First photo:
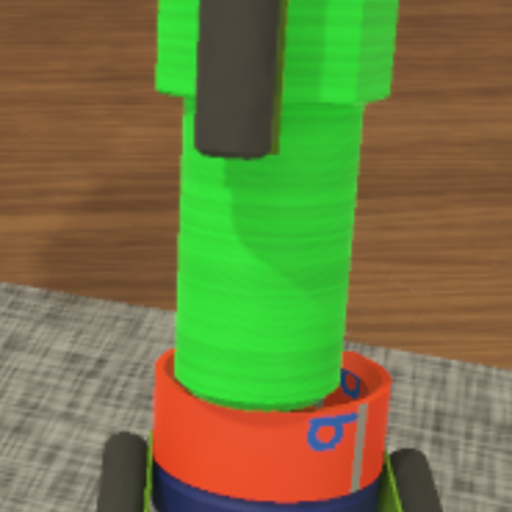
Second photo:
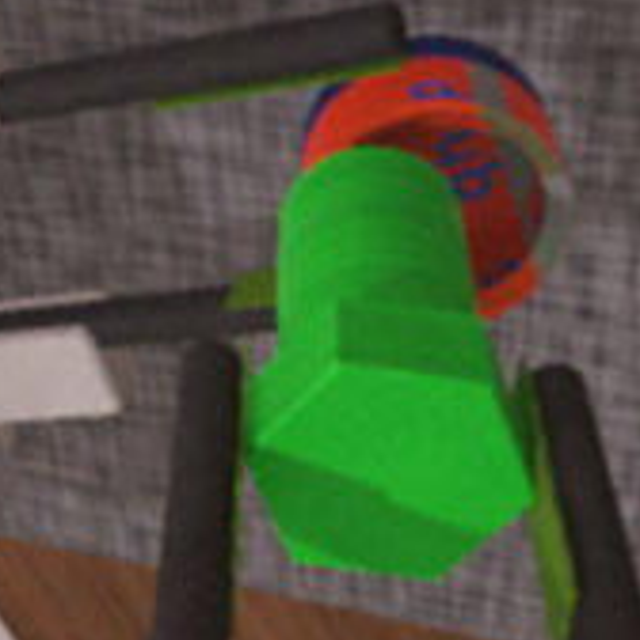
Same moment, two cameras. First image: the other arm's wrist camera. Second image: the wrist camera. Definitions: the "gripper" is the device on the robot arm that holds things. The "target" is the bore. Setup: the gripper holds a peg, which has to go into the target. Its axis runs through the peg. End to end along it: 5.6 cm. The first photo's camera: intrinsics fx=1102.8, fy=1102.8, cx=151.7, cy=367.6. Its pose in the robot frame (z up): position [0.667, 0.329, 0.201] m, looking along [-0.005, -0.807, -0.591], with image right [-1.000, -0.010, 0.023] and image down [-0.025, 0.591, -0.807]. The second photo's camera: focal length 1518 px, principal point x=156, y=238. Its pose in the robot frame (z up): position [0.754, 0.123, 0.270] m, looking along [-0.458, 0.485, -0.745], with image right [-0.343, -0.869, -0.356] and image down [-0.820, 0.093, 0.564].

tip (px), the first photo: x=255, y=386
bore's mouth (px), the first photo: x=272, y=370
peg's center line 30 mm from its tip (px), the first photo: x=268, y=184
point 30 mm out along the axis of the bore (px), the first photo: x=285, y=177
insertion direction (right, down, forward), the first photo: [-0.03, 0.95, 0.32]
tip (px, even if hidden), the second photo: x=369, y=218
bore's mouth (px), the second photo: x=436, y=220
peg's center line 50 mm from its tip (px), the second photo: x=387, y=447
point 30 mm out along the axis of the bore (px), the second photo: x=458, y=346
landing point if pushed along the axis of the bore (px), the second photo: x=369, y=217
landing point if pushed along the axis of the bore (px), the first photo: x=255, y=388

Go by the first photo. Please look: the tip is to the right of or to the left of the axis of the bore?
left

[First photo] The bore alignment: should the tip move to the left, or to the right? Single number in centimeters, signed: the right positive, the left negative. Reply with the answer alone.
+0.23

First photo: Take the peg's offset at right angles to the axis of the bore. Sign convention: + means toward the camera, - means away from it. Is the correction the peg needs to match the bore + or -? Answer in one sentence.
The correction is -.

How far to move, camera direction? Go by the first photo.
9.0 mm away from the camera.

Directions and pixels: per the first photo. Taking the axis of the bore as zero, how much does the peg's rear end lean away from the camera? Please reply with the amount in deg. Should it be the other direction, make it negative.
0

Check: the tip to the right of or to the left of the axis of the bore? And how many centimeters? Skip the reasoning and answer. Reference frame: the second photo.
left, 0.91 cm

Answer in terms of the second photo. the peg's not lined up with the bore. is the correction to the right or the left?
to the right
